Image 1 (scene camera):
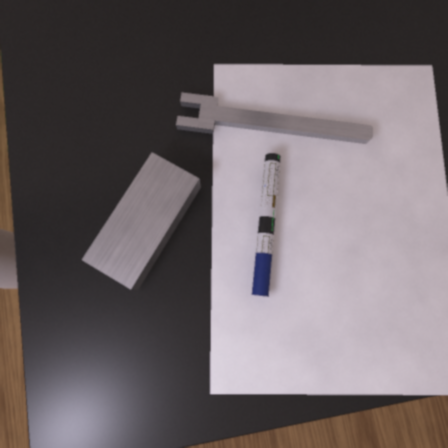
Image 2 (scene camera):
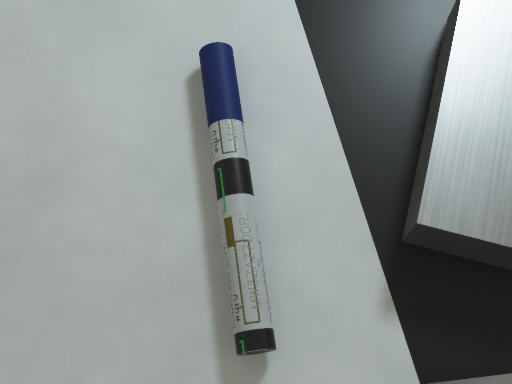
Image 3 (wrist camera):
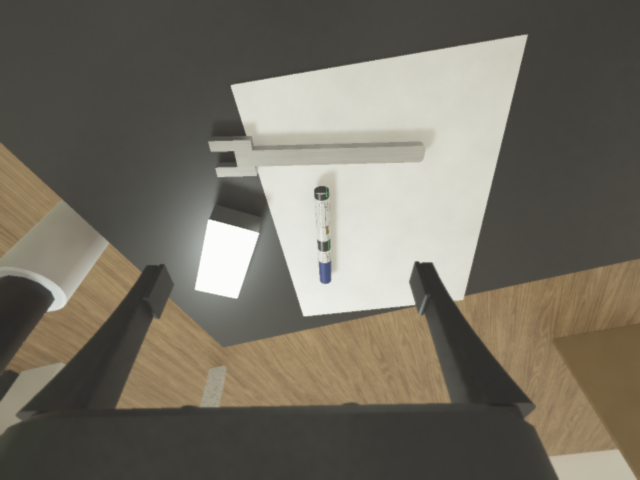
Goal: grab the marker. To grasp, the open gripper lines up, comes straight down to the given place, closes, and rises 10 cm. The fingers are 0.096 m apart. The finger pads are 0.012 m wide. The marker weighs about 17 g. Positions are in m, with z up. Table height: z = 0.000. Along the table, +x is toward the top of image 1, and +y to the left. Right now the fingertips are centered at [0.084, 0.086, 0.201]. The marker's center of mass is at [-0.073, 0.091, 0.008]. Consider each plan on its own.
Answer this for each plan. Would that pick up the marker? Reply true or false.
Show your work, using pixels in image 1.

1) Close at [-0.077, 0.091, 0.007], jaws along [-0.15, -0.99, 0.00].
Open fingertips: [218, 220] and [315, 235]
Their height above the table: 0.007 m
Way in: clear.
The fingers overlap it by 0.009 m from their tips.
Width at the pads: 0.015 m
Once gripped, the pads press on it head-on.
Weight: about 17 g
Center of mass: [266, 223], 0.004 m horizontally from the middle of where it's gripped
The pads can hold that.
Answer: true

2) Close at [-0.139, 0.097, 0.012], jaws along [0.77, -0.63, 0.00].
Open fingertips: [230, 333] and [293, 252]
Their height above the table: 0.012 m
Way in: clear.
The fingers overlap it by 0.004 m from their tips.
They meet a corner or a slope.
That's too steep for friction to hold.
Answer: false

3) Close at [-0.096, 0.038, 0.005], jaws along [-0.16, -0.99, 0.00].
Open fingertips: [272, 239] and [370, 255]
Their height above the table: 0.005 m
Way in: a finger hits the marker at [267, 240].
Answer: false
